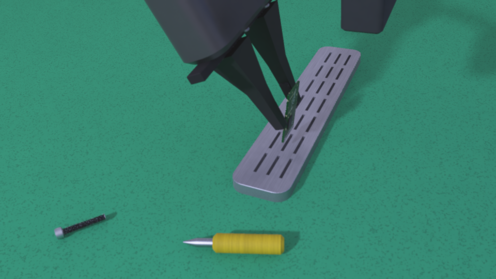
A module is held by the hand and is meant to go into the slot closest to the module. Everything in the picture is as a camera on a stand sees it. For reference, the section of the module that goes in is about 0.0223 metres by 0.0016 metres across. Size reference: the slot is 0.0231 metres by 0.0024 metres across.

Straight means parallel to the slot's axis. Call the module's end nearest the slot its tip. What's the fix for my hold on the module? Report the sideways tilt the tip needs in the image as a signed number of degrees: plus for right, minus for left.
6.7°
